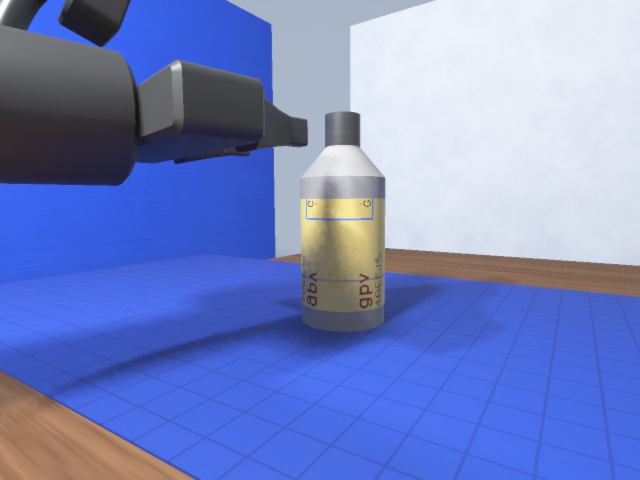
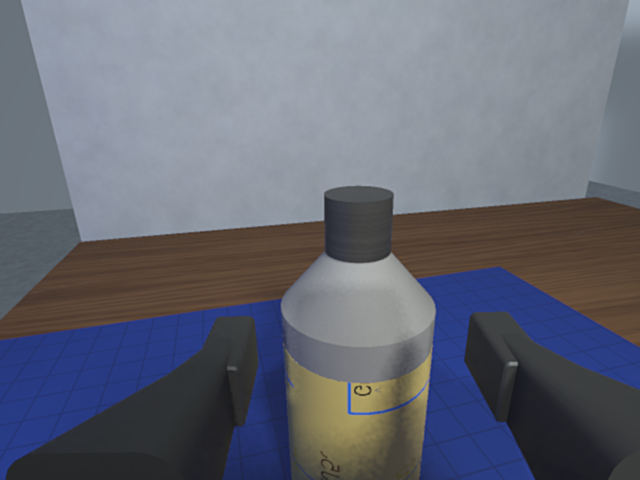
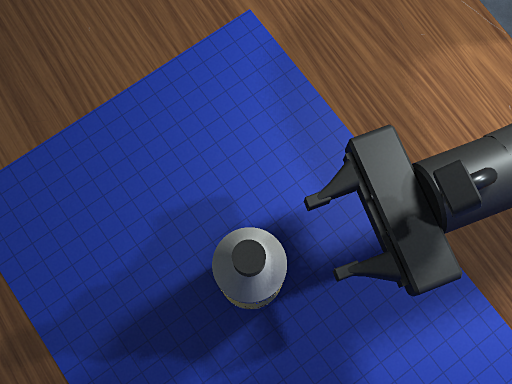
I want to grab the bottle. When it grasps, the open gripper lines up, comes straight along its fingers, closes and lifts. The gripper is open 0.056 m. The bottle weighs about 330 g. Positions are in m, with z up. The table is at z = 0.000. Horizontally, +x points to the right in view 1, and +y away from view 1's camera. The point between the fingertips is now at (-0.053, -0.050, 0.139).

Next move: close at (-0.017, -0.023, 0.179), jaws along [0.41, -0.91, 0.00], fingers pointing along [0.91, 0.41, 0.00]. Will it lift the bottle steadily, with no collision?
No
